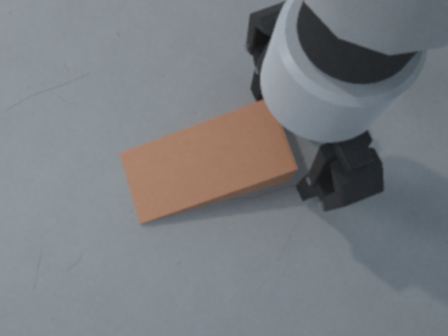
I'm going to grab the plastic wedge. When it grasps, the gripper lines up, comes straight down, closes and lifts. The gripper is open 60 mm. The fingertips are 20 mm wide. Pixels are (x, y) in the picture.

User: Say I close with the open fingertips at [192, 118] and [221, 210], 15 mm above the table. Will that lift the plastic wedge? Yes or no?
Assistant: Yes
